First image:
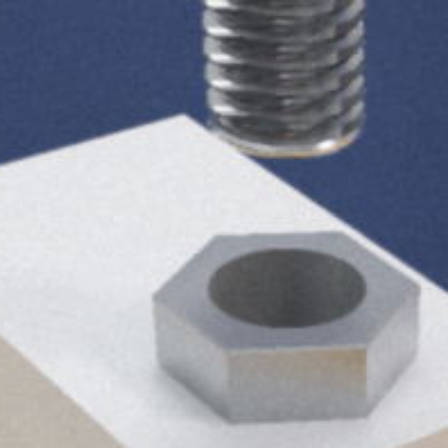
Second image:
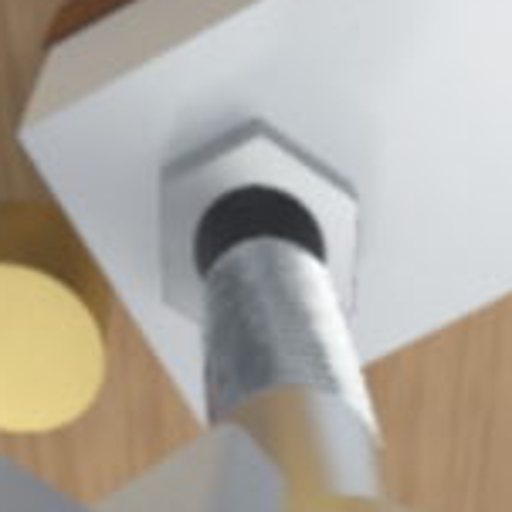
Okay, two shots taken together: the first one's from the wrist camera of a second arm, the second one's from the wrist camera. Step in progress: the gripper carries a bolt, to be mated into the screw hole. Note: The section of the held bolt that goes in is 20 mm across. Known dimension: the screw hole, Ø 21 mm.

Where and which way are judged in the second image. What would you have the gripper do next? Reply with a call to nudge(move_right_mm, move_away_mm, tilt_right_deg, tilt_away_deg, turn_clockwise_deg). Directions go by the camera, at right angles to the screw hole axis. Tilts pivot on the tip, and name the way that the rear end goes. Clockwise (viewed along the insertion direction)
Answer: nudge(0.1, -0.4, 0, 0, 0)
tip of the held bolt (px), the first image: [286, 125]
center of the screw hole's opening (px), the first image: [287, 287]
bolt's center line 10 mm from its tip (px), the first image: [284, 47]
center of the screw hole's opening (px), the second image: [260, 253]
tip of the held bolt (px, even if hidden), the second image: [269, 306]
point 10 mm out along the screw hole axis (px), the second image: [264, 274]
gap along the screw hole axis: 0.023 m
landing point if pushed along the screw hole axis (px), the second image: [260, 256]
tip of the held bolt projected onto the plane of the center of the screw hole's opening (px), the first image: [290, 287]
